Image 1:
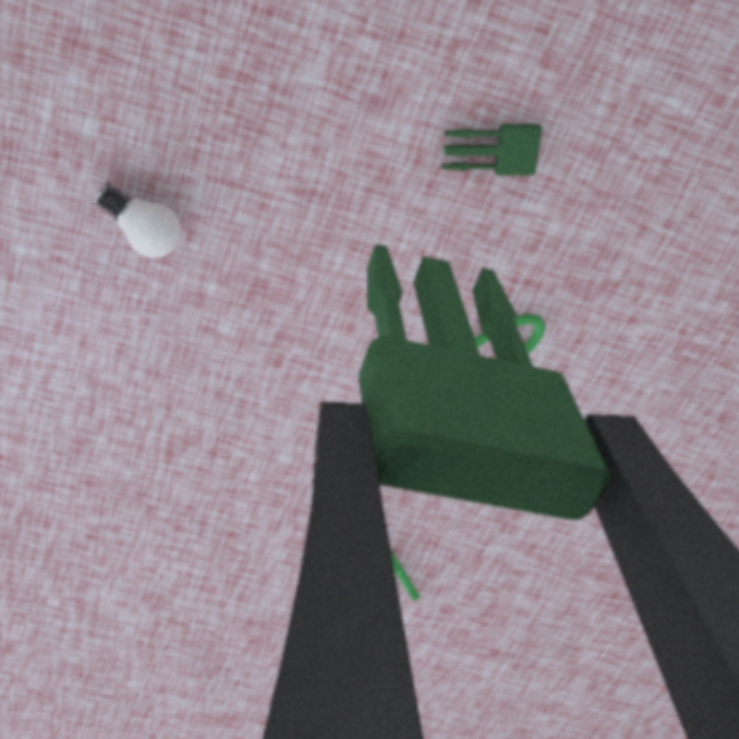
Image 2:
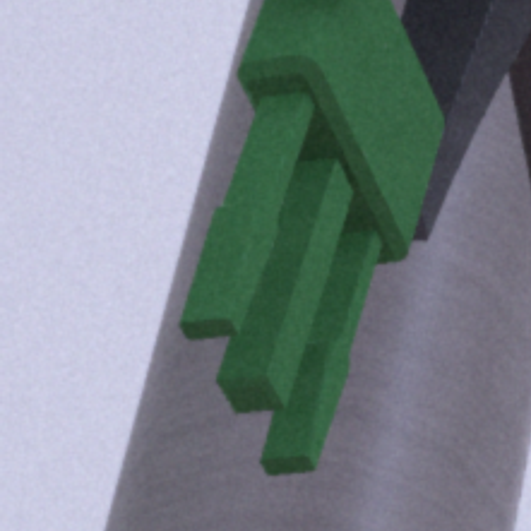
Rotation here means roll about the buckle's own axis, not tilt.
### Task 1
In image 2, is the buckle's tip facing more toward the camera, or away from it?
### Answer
Toward
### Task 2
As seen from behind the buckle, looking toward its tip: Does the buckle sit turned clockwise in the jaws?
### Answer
Yes
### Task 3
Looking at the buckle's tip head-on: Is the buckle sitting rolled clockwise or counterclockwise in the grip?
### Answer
Counterclockwise
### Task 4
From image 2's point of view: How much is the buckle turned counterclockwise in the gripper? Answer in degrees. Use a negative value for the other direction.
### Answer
9
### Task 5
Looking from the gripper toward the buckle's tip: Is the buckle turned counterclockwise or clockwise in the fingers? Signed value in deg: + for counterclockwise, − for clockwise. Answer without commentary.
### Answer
-9
